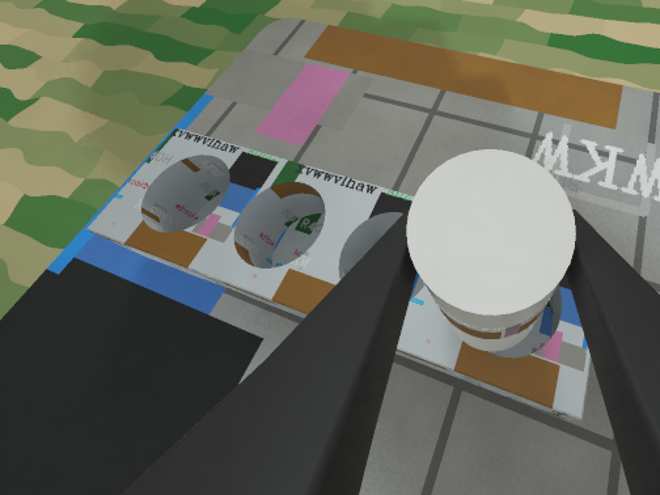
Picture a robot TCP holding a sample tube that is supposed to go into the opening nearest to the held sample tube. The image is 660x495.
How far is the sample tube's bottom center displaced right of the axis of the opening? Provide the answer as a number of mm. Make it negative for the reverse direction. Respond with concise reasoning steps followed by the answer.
Bottom at (491,297), opening at (509,298)
Gap along the axis ≈ 1.9 mm
Pushed straight in, it lands at (491,299)
Its miss has a component of 18.1 px left
Scale that way ≈ 3.9 px/mm
Offset = 18.1 / 3.9 = 4.6 mm
Answer: -4.6

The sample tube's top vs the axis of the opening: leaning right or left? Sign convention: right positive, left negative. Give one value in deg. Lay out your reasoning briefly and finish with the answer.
Bottom at (491,297)
50 mm back along its center line: (490,234)
If it were straight, that would be at (484,221)
The difference has a component of 6.0 px right
At about 6.43 px/mm, that's 6.0 / 6.43 = 0.9 mm
Its top leans asin(0.9 / 50) = 1° that way, so its bottom points left
Answer: 1

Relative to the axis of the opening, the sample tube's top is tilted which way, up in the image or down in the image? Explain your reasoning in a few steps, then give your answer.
Bottom at (491,297)
50 mm back along its center line: (490,234)
If it were straight, that would be at (484,221)
The difference has a component of 13.1 px down in the image
At about 6.22 px/mm, that's 13.1 / 6.22 = 2.1 mm
Its top leans asin(2.1 / 50) = 2° that way, so its bottom points up in the image
Answer: Down

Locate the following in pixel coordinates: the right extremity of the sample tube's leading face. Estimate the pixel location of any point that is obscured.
(534,296)

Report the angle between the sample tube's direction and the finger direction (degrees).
48 degrees

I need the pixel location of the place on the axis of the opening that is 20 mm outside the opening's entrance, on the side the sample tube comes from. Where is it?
(510,276)

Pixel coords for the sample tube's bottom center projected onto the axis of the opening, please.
(509,296)
